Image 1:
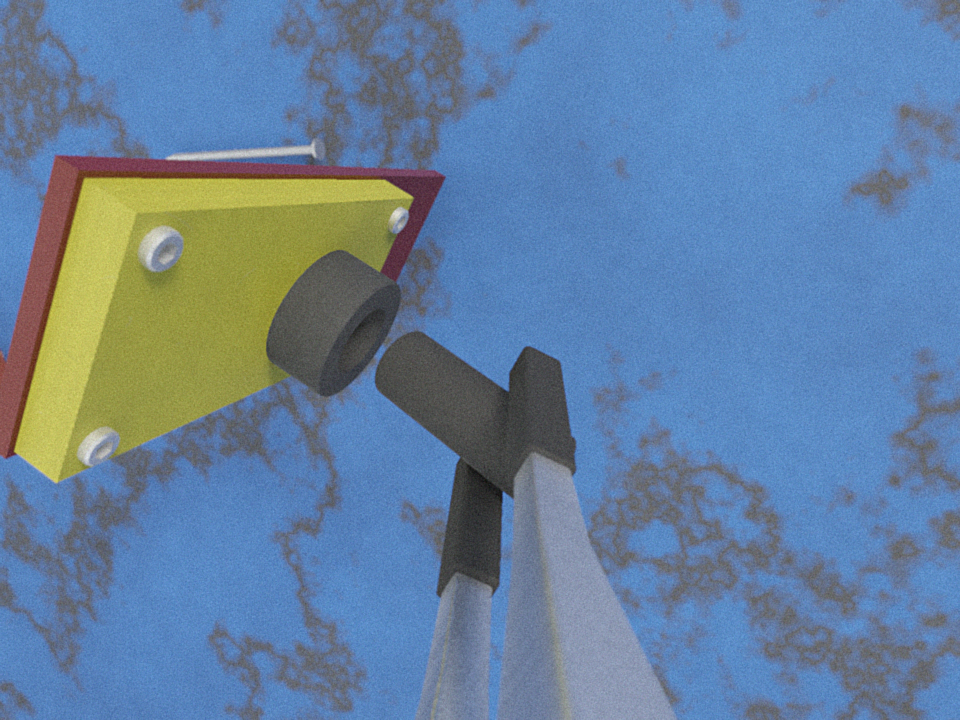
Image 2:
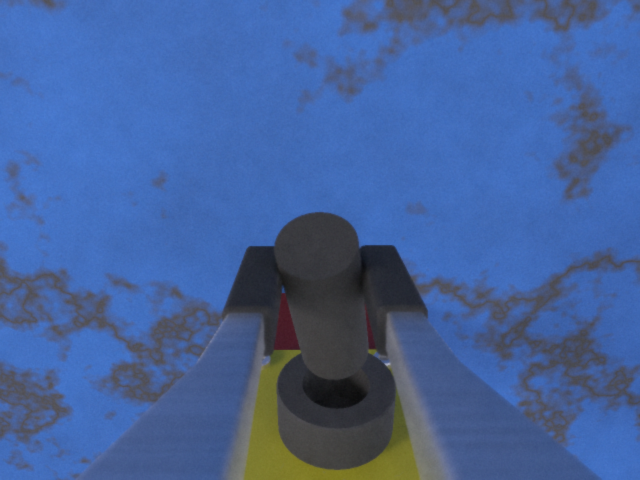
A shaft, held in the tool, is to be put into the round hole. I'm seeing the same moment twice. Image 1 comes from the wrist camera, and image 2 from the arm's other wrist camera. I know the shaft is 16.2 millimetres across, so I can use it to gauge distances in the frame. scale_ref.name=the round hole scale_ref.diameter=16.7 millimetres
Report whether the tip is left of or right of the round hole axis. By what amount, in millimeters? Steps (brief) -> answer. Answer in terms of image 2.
Tip at (334, 348), round hole at (336, 383)
Gap along the axis ≈ 10.5 mm
Pushed straight in, it lands at (334, 380)
Its miss has a component of 1.8 px left
Scale that way ≈ 4.03 px/mm
Offset = 1.8 / 4.03 = 0.4 mm
Final answer: 0.4 mm left

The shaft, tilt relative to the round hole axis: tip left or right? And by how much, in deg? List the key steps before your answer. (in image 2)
Tip at (334, 348)
30 mm back along its center line: (322, 278)
If it were straight, that would be at (336, 242)
The difference has a component of 13.5 px left
At about 4.77 px/mm, that's 13.5 / 4.77 = 2.8 mm
Its rear end leans asin(2.8 / 30) = 5° that way, so its tip points right
Final answer: 5 degrees right

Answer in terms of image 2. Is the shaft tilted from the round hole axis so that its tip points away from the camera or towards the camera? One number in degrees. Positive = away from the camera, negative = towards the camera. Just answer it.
21

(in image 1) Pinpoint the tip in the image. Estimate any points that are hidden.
(403, 363)

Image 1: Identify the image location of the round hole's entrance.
(362, 340)

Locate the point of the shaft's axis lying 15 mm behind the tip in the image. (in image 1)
(451, 399)

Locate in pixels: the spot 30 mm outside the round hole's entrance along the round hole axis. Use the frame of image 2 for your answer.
(338, 284)

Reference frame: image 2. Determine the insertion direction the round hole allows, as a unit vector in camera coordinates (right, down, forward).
[0.01, 0.85, 0.53]

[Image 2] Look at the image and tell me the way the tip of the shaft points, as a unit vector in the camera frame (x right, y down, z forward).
[0.11, 0.61, 0.79]

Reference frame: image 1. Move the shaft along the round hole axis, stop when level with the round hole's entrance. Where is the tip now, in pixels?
(364, 338)

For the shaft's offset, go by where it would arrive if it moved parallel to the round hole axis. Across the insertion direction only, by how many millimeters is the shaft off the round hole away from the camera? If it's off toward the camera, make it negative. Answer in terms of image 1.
+0.7 mm

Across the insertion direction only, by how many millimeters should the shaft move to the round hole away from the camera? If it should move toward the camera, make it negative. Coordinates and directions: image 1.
-0.7 mm
